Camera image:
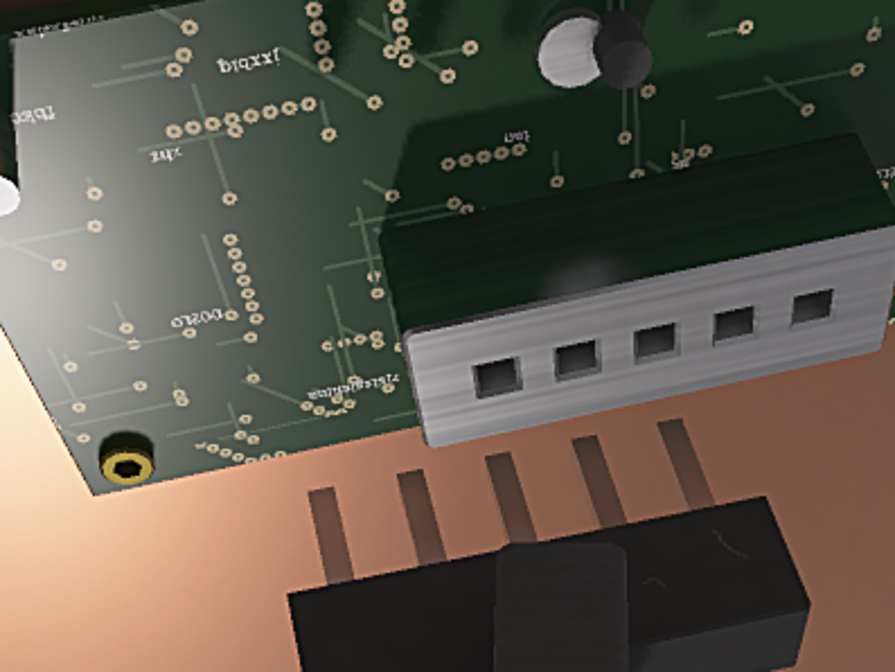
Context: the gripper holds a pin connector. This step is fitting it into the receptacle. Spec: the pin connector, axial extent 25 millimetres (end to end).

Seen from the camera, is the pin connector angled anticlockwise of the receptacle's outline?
No

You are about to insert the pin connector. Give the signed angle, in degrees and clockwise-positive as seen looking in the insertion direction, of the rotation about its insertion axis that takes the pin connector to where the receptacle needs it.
-3°

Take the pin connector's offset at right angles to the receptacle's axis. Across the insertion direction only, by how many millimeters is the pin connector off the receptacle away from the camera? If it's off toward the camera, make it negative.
-6.8 mm

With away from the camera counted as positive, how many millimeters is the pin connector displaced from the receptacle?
-6.8 mm

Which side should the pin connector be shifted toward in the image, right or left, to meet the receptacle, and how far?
Right, 17.6 mm
